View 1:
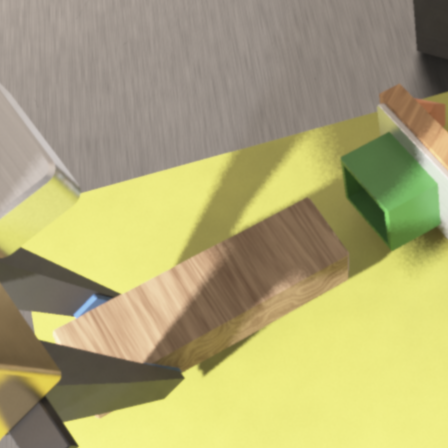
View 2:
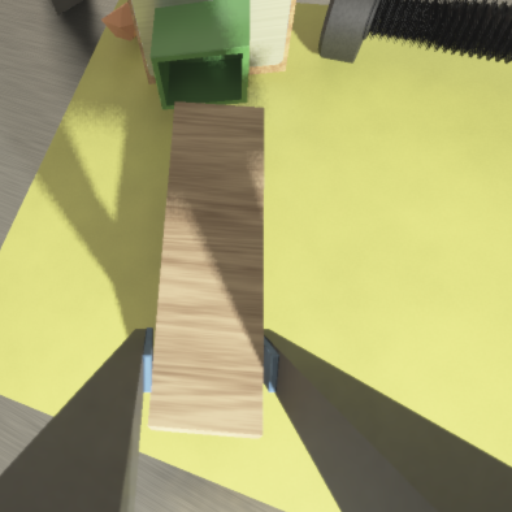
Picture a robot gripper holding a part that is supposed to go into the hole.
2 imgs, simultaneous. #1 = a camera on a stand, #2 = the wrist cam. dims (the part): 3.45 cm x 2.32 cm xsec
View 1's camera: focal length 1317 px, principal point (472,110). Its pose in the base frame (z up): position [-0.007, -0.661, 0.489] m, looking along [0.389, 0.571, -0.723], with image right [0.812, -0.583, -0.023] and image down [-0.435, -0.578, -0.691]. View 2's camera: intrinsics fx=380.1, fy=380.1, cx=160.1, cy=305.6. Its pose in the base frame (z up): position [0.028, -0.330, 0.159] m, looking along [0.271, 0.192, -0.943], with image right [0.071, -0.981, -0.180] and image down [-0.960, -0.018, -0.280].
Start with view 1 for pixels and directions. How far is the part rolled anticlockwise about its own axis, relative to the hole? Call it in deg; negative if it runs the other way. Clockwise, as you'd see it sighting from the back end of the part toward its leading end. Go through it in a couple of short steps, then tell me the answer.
Across its leading end, its midline runs from (310,211) to (348,264)
Matched to the hole, that would run from (311,214) to (348,260)
So it's rolled about 11° clockwise
Final answer: -11
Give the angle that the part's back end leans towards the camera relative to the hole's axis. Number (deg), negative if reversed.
0
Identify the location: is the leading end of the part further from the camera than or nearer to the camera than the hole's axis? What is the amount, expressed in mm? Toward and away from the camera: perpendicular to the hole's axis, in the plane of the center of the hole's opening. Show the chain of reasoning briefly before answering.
View 1: leading end at (329,237), hole at (365,204)
View 2: leading end at (215,124), hole at (201,81)
Let g be the gap along the axis, d the offset away from view 1's camera, and s the offset downward in view 1
s ≈ 5.2 mm
In view 1 it looks 21.0 mm out along the axis: 0.96 g + 0.29 d = 21.0
In view 2 it looks 6.7 mm across the axis (right is positive): -0.49 d + 0.87 s = 6.7
Solving: g = 23.2 mm, d = -4.4 mm
Final answer: Nearer, 4.4 mm
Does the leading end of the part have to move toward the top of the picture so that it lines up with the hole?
Yes
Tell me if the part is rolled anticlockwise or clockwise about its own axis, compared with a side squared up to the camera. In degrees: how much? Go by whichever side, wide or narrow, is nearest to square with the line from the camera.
Anticlockwise, 26°
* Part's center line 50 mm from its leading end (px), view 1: (230,291)
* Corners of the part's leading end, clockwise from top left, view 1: (310,199), (349,252), (348,275), (311,222)
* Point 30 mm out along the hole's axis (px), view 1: (309,235)
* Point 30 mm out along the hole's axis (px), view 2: (198,139)
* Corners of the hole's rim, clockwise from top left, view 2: (157,62), (242,53), (241,99), (166,105)
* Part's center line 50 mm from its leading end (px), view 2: (210,233)
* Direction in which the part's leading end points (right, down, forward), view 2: [0.08, -0.96, 0.27]
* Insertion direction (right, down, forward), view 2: [0.07, -0.96, 0.27]
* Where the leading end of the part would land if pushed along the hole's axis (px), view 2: (217,79)
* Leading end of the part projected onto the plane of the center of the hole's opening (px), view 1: (373,213)
